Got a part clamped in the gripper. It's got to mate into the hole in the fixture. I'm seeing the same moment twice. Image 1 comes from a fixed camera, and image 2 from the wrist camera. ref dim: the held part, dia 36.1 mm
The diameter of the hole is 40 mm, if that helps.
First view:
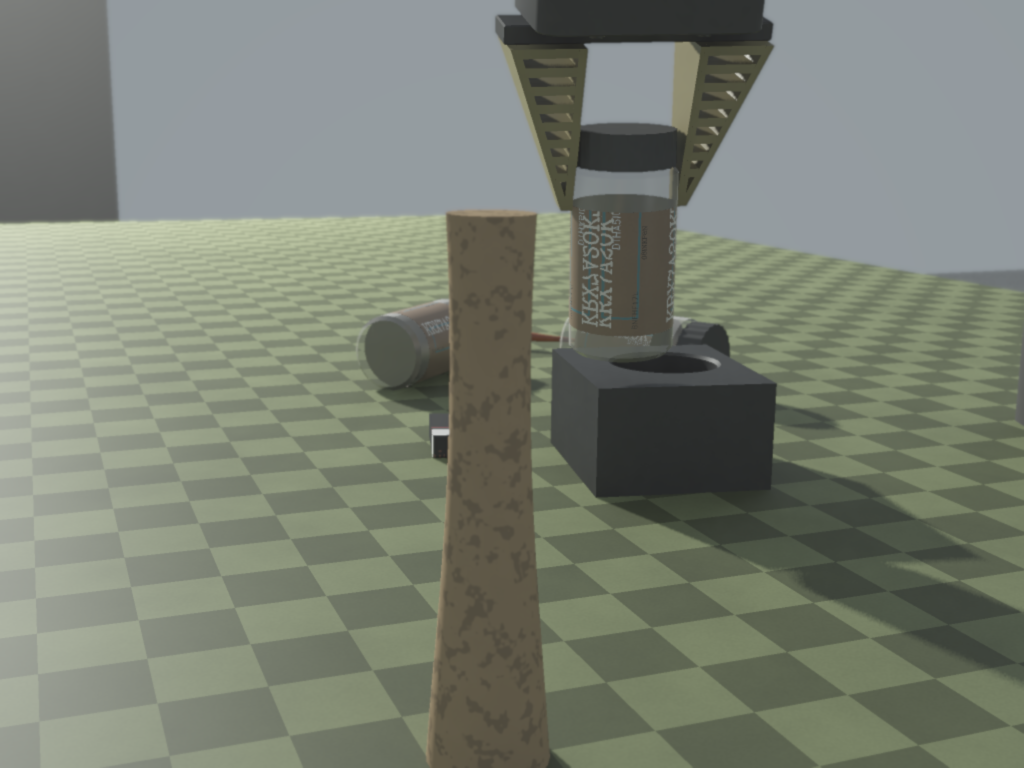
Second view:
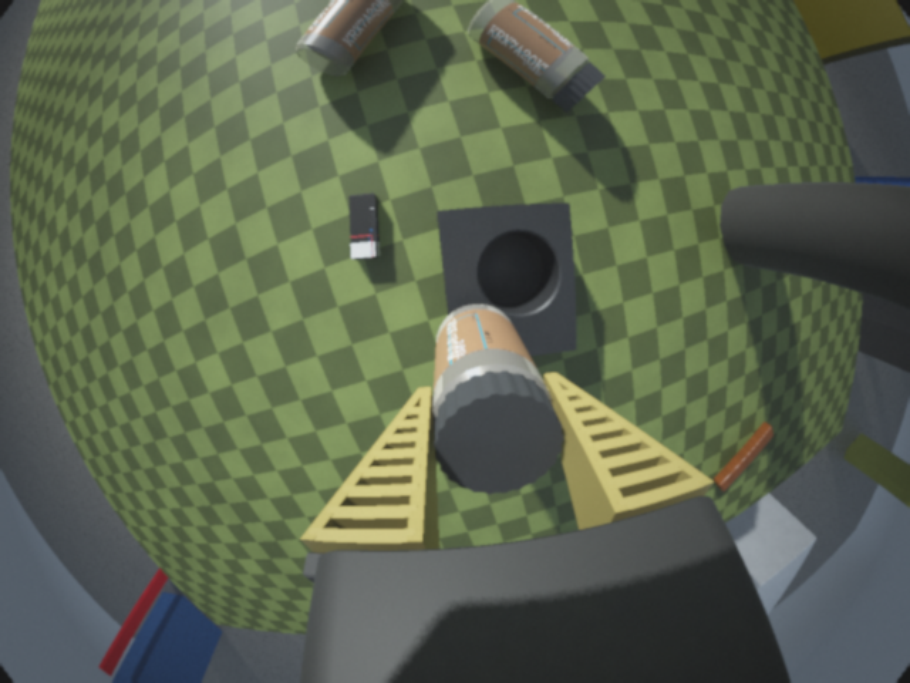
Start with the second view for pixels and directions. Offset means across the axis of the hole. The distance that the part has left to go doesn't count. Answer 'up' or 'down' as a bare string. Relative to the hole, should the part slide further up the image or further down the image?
up
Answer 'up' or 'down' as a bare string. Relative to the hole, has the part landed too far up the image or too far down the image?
down
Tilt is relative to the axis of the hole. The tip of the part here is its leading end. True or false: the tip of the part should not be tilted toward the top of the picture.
True
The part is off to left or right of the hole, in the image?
Left
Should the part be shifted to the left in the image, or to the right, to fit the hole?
It should be shifted to the right.
